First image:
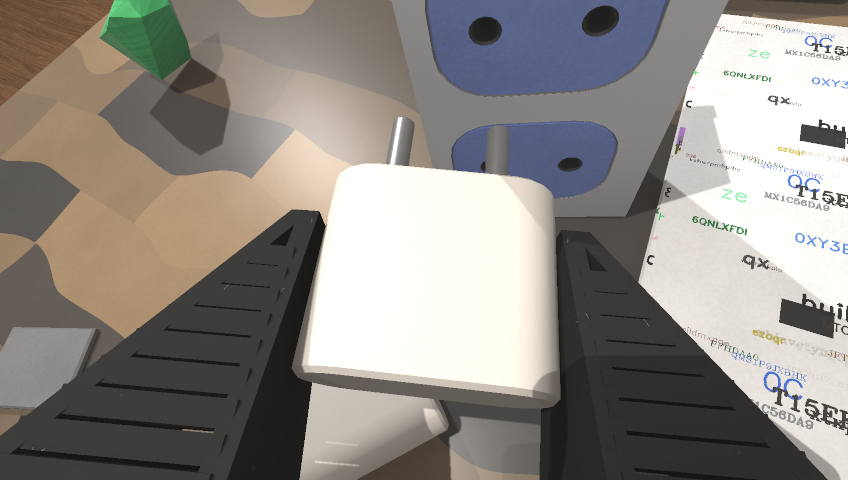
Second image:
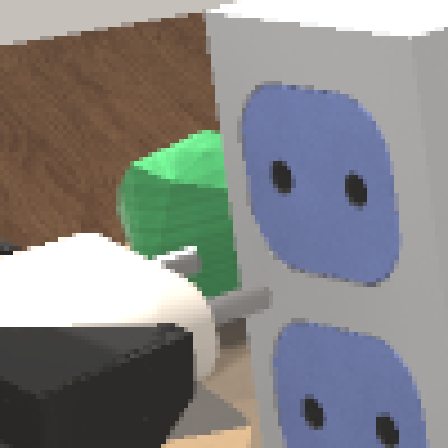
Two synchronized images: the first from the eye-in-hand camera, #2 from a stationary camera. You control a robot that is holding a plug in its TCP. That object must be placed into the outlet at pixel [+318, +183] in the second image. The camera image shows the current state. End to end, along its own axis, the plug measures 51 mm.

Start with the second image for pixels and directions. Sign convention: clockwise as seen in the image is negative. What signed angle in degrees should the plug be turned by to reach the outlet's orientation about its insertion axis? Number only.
10

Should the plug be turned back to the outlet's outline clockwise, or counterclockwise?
counterclockwise

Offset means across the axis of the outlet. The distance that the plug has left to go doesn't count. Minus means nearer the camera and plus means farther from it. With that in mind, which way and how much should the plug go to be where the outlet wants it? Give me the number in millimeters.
-20.5 mm

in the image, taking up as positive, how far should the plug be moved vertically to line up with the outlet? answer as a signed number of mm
+9.8 mm

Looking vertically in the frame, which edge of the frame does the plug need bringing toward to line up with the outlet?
The top edge

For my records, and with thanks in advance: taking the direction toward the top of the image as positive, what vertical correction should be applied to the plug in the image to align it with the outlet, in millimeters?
+9.8 mm
